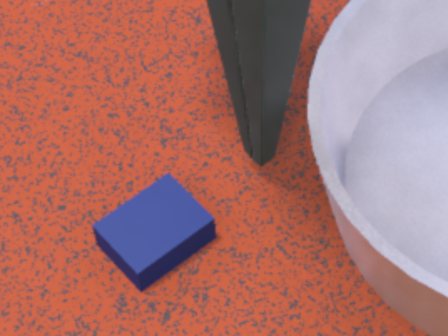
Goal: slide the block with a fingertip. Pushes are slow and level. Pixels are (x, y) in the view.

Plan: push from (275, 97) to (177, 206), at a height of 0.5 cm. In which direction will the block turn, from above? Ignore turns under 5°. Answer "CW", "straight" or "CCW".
straight
